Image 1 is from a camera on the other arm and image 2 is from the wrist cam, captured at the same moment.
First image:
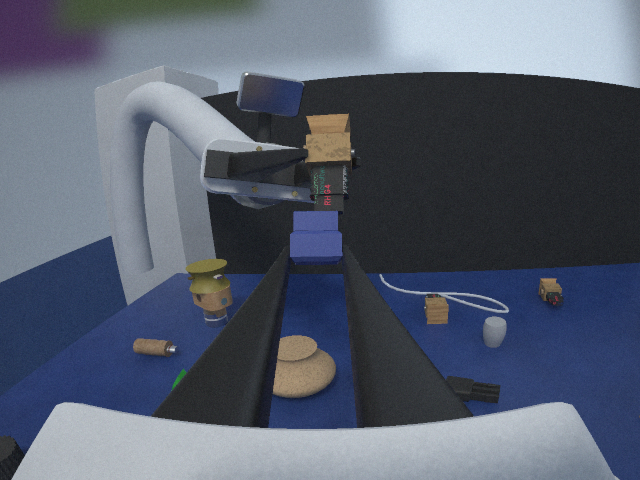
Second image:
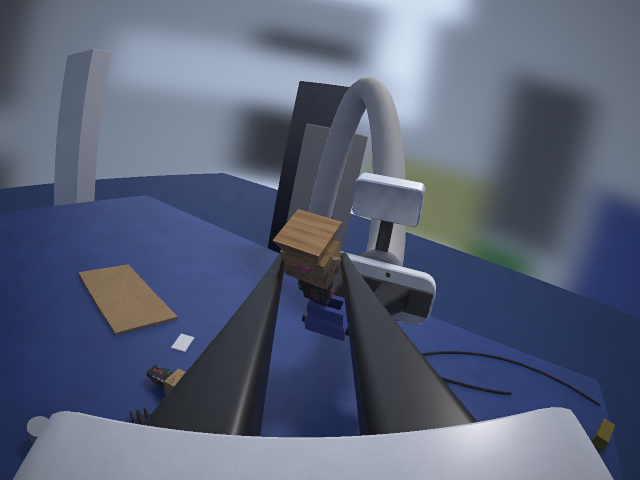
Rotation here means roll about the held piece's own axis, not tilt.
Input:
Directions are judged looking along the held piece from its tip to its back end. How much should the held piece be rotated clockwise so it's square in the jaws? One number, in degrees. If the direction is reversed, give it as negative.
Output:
29

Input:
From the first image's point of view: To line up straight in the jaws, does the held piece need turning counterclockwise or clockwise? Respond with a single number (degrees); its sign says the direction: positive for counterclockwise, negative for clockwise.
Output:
-29

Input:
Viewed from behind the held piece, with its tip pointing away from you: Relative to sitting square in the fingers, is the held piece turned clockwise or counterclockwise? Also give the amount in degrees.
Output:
29° clockwise

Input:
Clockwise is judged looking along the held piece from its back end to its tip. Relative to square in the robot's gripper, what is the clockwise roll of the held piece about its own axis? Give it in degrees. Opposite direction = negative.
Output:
29
